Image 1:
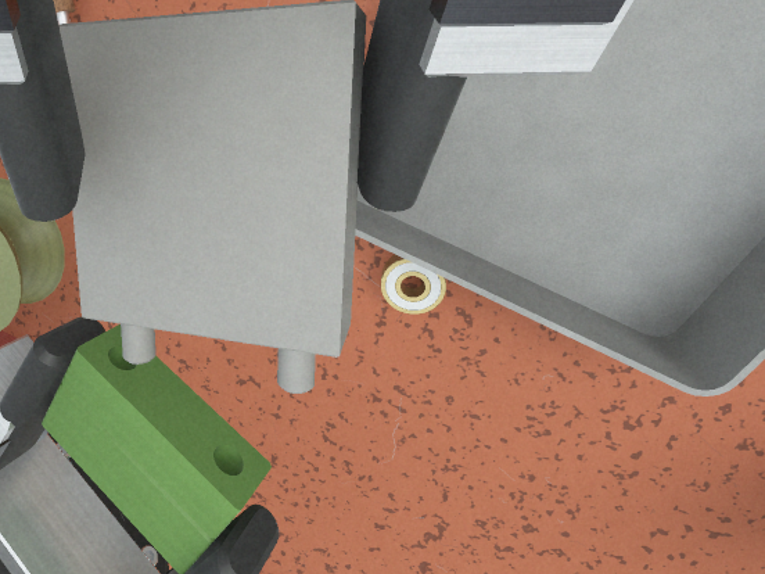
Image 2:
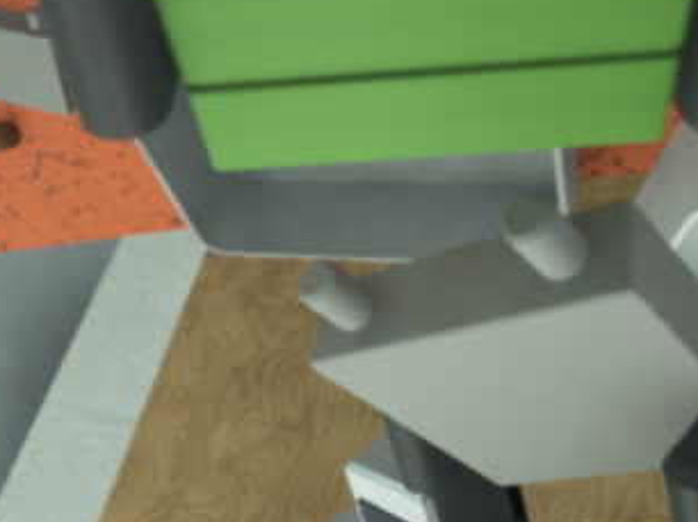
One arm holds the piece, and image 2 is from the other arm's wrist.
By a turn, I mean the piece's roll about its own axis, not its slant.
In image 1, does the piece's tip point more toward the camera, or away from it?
away
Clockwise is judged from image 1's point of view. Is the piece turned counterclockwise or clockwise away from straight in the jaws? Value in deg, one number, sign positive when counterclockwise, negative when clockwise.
-24
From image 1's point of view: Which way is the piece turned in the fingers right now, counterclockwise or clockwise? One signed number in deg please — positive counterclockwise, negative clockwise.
-24
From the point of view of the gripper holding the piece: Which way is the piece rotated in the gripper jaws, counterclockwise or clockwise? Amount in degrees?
clockwise, 24°
